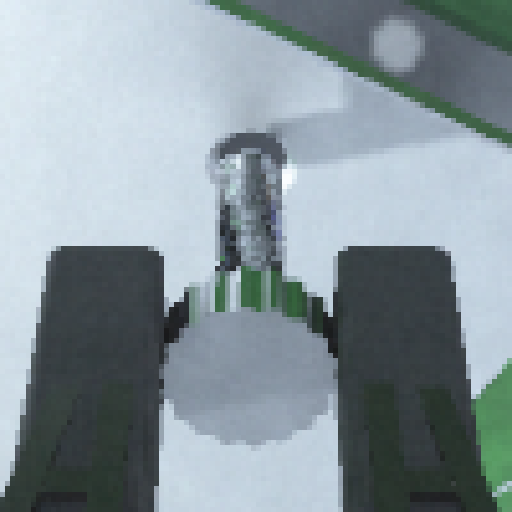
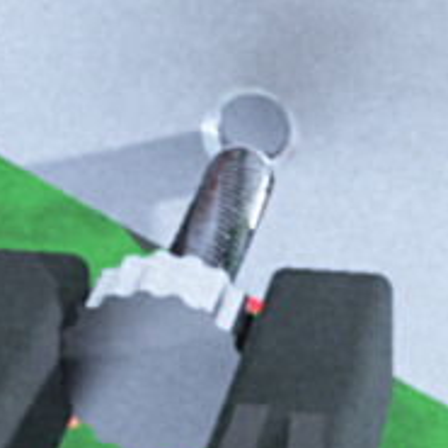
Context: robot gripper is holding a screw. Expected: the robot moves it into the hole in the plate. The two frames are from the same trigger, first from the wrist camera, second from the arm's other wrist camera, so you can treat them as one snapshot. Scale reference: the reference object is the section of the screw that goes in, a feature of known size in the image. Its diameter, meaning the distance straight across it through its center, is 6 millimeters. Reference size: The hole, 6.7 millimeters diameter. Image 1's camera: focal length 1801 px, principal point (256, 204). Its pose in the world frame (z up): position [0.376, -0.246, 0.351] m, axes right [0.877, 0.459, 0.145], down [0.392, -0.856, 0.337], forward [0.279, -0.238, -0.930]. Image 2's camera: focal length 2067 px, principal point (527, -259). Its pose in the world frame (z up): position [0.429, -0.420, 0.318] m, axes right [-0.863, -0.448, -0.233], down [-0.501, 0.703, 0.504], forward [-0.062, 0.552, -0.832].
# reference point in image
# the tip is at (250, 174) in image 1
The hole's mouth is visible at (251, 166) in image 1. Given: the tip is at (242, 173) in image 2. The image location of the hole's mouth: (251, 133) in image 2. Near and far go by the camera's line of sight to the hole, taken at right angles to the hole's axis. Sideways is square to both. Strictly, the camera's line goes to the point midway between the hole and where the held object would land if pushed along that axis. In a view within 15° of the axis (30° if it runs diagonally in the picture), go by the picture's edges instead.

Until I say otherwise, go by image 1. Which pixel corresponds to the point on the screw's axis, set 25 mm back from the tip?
(249, 341)

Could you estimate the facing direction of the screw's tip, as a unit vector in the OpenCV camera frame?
[0.00, -0.56, 0.83]

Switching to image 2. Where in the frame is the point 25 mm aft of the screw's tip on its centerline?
(169, 338)

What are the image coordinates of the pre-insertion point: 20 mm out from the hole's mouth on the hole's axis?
(204, 234)

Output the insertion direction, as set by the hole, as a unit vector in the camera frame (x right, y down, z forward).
[0.05, -0.21, 0.98]

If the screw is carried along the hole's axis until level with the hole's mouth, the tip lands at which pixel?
(250, 155)

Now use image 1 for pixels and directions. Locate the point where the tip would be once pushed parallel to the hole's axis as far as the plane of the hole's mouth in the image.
(251, 149)

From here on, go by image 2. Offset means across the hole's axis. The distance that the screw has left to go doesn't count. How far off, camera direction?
1.9 mm too far from the camera.

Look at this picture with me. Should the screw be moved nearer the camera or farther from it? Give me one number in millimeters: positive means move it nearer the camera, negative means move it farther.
+1.9 mm

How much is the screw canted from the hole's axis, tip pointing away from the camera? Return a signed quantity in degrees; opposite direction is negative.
-5.2
